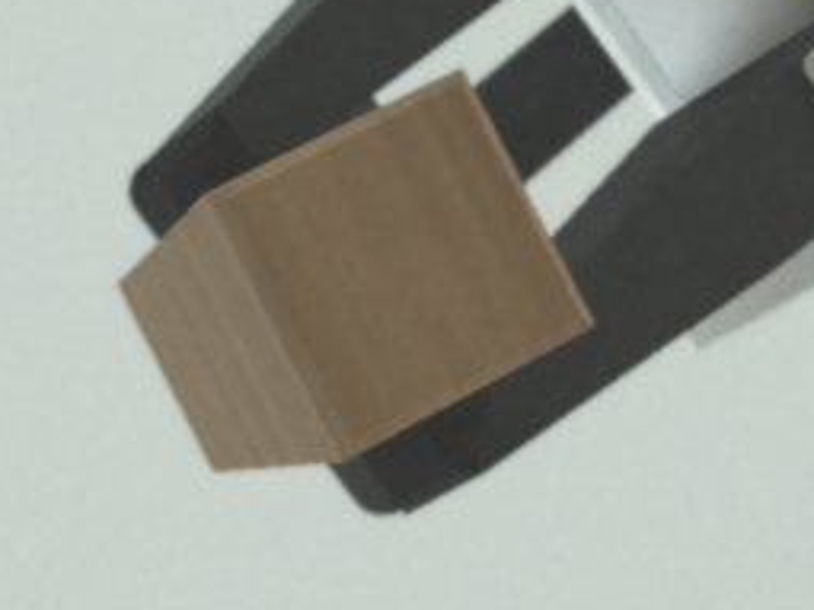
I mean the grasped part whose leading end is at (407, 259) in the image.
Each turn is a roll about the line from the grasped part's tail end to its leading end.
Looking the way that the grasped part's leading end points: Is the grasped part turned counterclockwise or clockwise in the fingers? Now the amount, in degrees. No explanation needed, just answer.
counterclockwise, 10 degrees
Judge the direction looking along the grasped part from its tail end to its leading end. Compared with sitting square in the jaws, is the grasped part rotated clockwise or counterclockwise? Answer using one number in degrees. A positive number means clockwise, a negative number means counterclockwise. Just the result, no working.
-10
